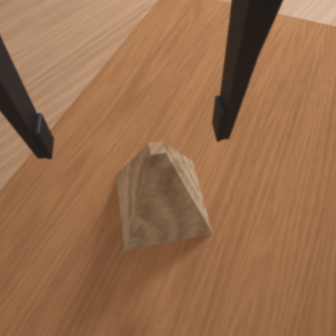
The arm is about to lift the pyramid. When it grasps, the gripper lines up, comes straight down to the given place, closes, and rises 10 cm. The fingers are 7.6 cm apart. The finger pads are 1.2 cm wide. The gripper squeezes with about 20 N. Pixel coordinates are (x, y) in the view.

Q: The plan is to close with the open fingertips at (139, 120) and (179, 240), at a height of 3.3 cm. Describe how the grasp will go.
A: It's held firmly, and lifts cleanly.
